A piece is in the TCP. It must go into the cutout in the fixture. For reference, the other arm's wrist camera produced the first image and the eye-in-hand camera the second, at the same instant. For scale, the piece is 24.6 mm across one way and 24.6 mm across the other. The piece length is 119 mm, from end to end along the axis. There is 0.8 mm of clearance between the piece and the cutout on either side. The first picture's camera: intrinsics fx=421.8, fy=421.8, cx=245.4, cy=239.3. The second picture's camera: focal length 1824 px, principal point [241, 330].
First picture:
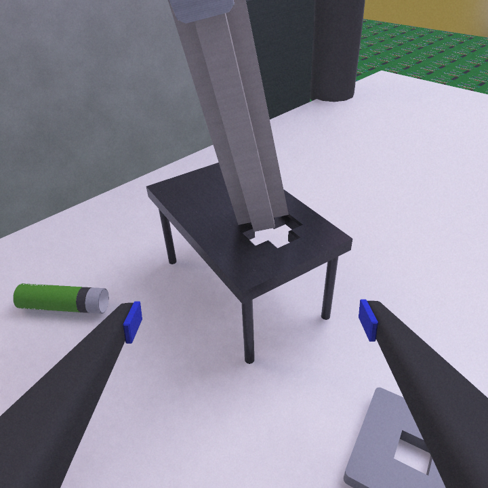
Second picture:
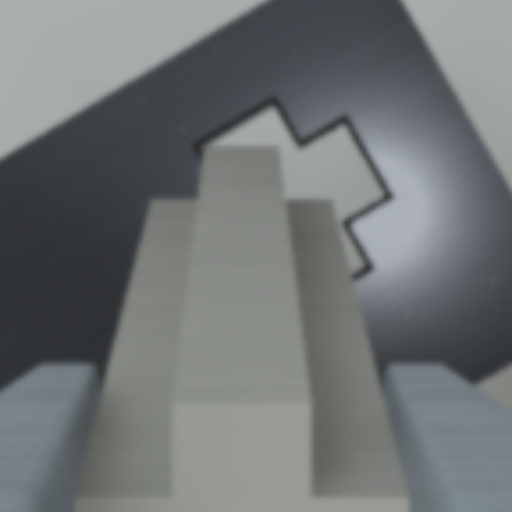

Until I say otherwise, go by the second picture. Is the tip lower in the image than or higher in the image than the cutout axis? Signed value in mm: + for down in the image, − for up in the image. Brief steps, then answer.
Tip at [241, 235], cutout at [283, 206]
Gap along the axis ≈ 5.1 mm
Pushed straight in, it lands at [244, 234]
Its miss has a component of 28.0 px down in the image
Scale that way ≈ 7.15 px/mm
Offset = 28.0 / 7.15 = 3.9 mm
=> 3.9
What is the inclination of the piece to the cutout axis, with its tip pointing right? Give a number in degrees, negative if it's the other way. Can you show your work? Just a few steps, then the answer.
Tip at [241, 235]
50 mm back along its center line: [241, 326]
If it were straight, that would be at [210, 241]
The difference has a component of 30.7 px right
At about 9.02 px/mm, that's 30.7 / 9.02 = 3.4 mm
Its back end leans asin(3.4 / 50) = 4° that way, so its tip points left
=> -4
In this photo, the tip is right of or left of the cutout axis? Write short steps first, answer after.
Tip at [241, 235], cutout at [283, 206]
Gap along the axis ≈ 5.1 mm
Pushed straight in, it lands at [244, 234]
Its miss has a component of 39.0 px left
Scale that way ≈ 7.13 px/mm
Offset = 39.0 / 7.13 = 5.5 mm
=> Left
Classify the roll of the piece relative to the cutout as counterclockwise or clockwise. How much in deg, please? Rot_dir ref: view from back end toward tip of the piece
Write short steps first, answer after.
Across its tip, its midline runs from [152, 235] to [331, 235]
Matched to the cutout, that would run from [165, 279] to [319, 190]
So it's rolled about 31° clockwise
=> 31° clockwise
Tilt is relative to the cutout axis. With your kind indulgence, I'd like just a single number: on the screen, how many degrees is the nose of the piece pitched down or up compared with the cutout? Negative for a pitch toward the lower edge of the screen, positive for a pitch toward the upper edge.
+11°
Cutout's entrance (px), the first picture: [271, 227]
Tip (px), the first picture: [262, 213]
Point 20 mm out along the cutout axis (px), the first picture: [271, 192]
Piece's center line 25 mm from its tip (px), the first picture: [251, 171]
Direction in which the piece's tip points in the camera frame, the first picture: [0.22, 0.71, 0.67]
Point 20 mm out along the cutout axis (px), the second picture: [276, 206]
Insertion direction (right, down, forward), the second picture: [0.07, -0.07, 1.00]
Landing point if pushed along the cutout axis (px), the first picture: [262, 221]
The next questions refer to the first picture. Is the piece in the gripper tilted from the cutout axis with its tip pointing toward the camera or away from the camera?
Away
